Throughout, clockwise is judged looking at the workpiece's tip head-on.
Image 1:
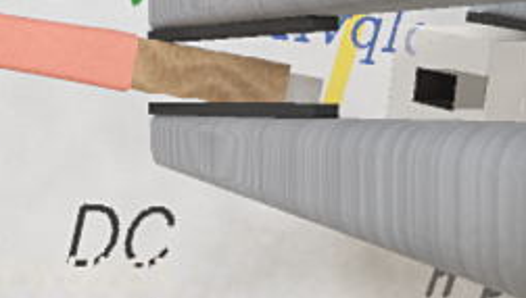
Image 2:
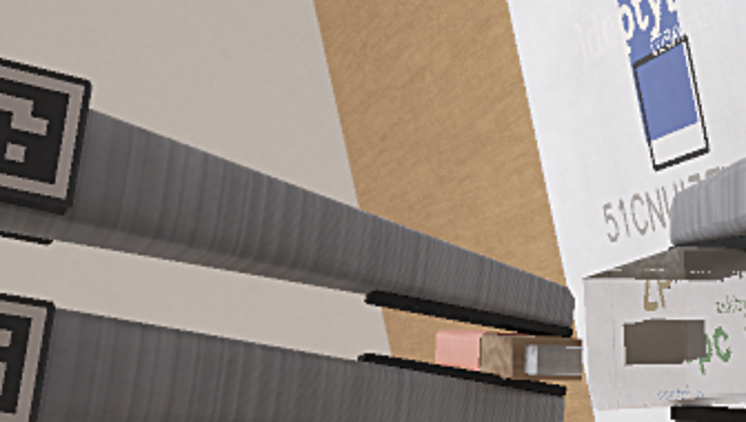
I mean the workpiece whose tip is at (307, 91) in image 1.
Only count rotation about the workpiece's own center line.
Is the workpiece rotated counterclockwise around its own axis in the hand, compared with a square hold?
yes

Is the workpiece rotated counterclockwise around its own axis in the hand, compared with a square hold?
yes
